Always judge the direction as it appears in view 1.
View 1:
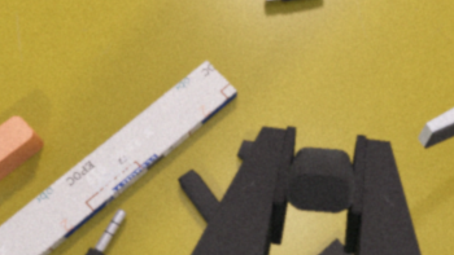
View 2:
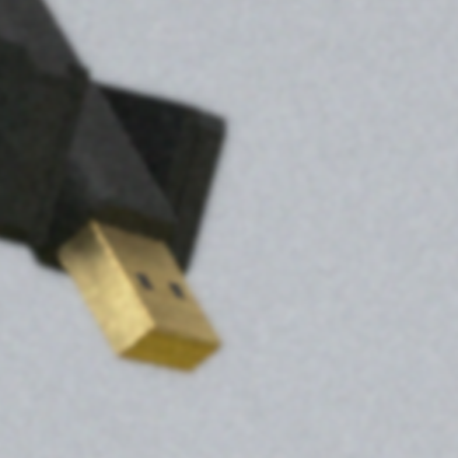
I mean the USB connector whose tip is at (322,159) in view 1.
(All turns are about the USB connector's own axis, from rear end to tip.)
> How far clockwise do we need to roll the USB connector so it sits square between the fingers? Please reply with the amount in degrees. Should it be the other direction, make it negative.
2.3
